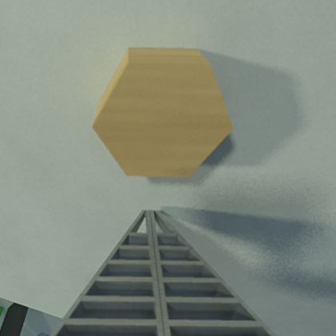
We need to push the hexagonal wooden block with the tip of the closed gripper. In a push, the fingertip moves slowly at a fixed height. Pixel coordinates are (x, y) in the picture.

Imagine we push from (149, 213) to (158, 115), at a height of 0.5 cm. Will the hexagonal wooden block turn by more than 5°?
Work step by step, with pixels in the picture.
In the picture, it goes mostly up.
The center of mass is at (159, 115). Projected to the push's height, it's at (158, 110).
The push's line passes through the center of mass.
Pushing up, through the center of mass, slides it with almost no turn.
Answer: No.
